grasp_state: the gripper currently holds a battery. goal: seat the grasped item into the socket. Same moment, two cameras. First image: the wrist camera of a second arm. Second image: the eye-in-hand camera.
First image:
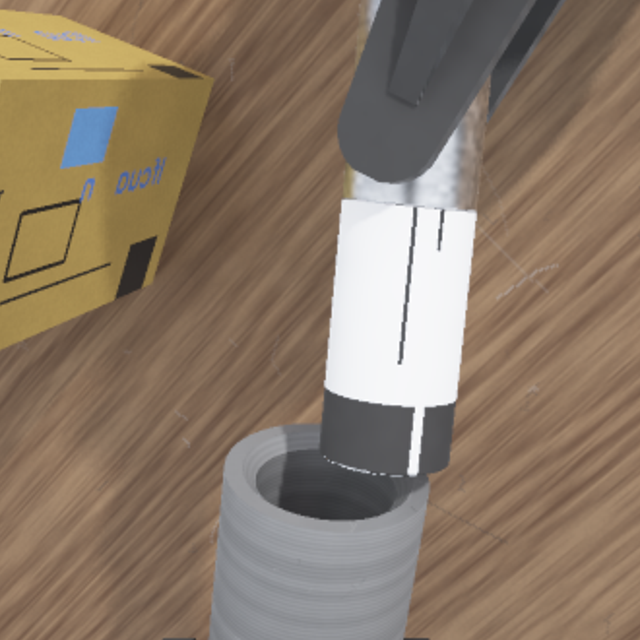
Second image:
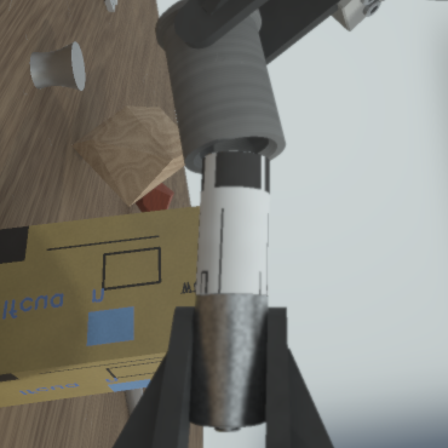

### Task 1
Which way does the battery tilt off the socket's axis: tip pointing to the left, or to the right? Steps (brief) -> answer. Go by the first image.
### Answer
Tip at (383, 458)
20 mm back along its center line: (402, 276)
If it were straight, that would be at (410, 287)
The difference has a component of 8.3 px to the left
At about 9.58 px/mm, that's 8.3 / 9.58 = 0.9 mm
Its back end leans asin(0.9 / 20) = 3° that way, so its tip points to the right
=> right
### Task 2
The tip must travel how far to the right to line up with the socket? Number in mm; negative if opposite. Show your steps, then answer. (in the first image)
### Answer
Tip at (383, 458), socket at (327, 472)
Gap along the axis ≈ 3.3 mm
Pushed straight in, it lands at (379, 484)
Its miss has a component of 52.9 px to the right
Scale that way ≈ 9.02 px/mm
Offset = 52.9 / 9.02 = 5.9 mm
=> -5.9
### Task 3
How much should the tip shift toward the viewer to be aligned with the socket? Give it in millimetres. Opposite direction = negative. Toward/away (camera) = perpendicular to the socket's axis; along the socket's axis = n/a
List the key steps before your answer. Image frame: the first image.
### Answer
The first image: tip at (383, 458), socket at (327, 472)
The second image: tip at (236, 159), socket at (235, 154)
Let g be the gap along the axis, d the offset away from the first image's camera, and s the offset to the right in the first image
s ≈ 5.9 mm
In the first image it looks 2.3 mm out along the axis: 0.86 g + 0.5 d - 0.02 s = 2.3
In the second image it looks -0.1 mm across the axis (right is positive): -0.98 d - 0.18 s = -0.1
Solving: g = 3.4 mm, d = -1.0 mm
=> -1.0
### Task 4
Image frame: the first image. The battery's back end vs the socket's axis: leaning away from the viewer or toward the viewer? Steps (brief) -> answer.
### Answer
If it were straight, the battery would be seen about 61° from end-on
It's seen about 75° from end-on
Its back end leans 75 - 61 = 14° away from the viewer, so its tip points toward the viewer
=> away
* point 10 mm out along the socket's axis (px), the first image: (338, 392)
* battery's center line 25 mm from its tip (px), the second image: (232, 281)
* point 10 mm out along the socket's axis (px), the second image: (244, 197)
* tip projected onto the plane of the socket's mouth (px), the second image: (233, 145)
